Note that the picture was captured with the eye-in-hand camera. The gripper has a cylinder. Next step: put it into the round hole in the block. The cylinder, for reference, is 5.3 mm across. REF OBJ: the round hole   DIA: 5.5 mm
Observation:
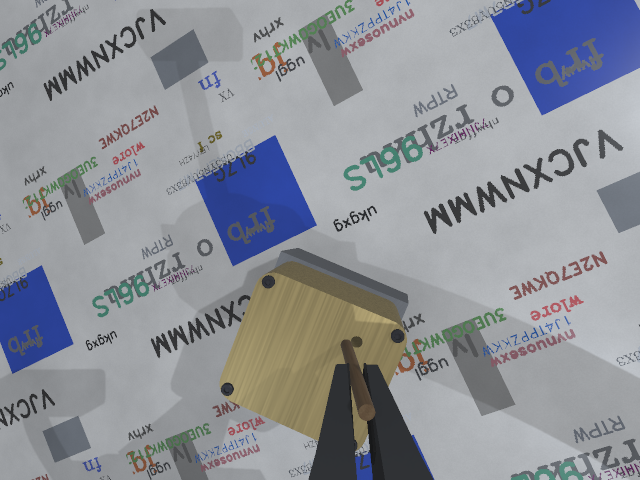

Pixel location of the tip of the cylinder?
(346, 344)

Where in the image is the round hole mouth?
(356, 341)

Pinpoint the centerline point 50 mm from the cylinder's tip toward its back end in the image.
(361, 395)

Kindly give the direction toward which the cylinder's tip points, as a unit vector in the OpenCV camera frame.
[-0.03, -0.06, 1.00]

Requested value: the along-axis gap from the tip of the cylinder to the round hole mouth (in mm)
1 mm

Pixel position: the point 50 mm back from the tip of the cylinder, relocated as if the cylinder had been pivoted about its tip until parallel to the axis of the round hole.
(338, 395)

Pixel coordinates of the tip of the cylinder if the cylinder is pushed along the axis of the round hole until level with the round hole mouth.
(346, 343)

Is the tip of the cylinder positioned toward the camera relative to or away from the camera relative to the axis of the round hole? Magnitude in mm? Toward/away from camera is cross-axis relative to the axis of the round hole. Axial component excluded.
away, 2 mm

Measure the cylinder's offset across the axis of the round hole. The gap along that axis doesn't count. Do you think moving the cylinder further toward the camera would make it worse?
No

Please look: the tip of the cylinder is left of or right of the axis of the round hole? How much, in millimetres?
left, 5 mm

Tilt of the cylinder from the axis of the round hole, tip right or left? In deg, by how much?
left, 9°

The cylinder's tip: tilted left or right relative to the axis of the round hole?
left

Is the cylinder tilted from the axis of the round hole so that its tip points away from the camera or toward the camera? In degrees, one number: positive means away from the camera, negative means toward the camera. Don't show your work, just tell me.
1
